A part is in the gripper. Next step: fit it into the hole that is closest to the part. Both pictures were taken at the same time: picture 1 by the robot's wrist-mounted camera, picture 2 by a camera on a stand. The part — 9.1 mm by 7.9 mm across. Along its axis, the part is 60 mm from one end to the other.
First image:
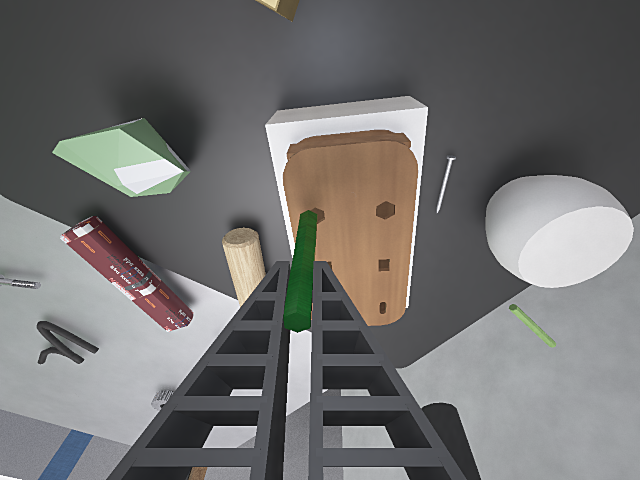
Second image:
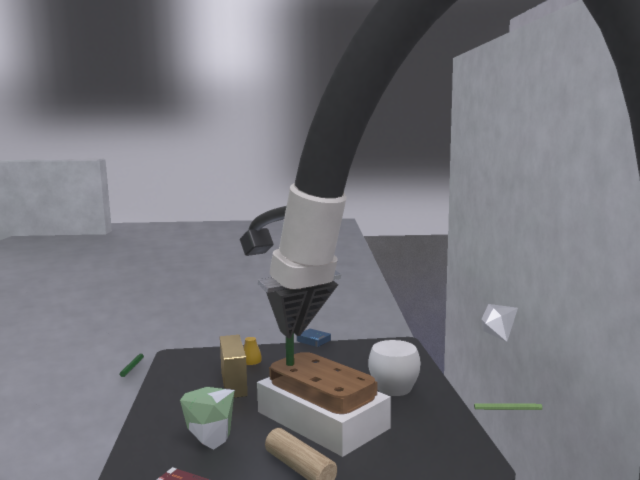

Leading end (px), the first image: [308, 218]
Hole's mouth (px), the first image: [316, 215]
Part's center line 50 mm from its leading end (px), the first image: [299, 296]
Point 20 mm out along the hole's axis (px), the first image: [314, 238]
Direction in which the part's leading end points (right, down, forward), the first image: [0.02, -0.56, 0.83]
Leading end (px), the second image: [290, 364]
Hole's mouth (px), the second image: [294, 370]
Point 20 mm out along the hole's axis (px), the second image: [293, 353]
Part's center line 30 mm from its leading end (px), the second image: [289, 338]
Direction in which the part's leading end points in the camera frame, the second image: [0.01, 0.98, 0.19]
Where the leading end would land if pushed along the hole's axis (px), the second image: [290, 370]
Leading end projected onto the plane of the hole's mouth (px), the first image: [309, 211]
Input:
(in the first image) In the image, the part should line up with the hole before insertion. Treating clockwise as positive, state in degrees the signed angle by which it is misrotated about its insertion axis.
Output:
+6.4°
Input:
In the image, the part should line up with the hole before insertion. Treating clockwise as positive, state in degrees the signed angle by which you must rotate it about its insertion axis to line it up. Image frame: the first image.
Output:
-6.4°
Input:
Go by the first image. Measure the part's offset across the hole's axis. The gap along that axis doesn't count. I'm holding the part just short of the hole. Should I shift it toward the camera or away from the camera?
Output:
I should shift it away from the camera.
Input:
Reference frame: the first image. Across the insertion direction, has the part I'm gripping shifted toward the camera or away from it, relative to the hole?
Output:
It has shifted toward the camera.
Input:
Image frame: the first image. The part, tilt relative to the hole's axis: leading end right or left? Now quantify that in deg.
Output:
Left, 0.4 deg
